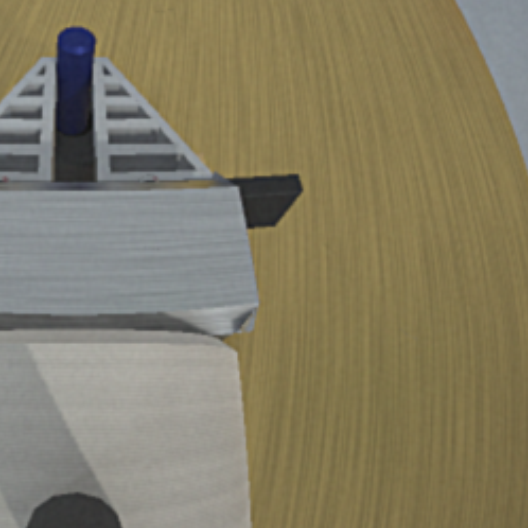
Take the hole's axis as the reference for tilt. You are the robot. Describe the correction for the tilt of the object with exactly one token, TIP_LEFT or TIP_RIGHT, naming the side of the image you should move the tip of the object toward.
TIP_RIGHT

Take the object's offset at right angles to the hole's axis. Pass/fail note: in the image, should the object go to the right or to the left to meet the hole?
To the right

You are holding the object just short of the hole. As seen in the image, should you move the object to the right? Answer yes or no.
Yes

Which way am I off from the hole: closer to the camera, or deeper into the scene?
Closer to the camera.
